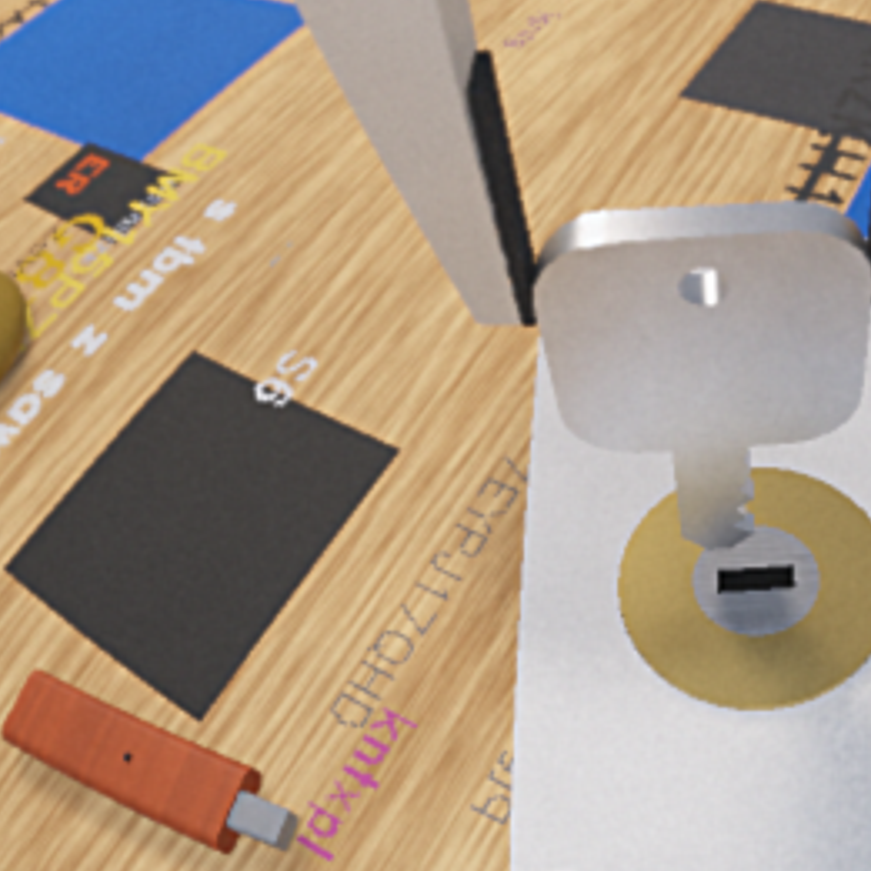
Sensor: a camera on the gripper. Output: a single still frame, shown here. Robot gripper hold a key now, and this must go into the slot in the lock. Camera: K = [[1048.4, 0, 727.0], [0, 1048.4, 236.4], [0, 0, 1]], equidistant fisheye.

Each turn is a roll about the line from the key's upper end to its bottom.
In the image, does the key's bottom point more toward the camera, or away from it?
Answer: away
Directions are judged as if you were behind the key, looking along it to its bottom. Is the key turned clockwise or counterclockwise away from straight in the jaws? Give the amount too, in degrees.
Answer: 0°
